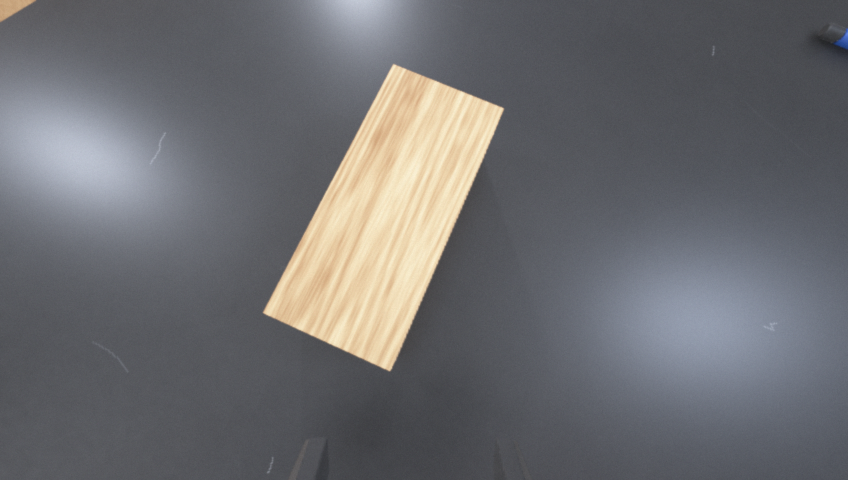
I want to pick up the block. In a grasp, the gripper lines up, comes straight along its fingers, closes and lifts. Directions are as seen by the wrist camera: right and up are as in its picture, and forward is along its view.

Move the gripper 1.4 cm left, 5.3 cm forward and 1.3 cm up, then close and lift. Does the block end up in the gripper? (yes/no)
no
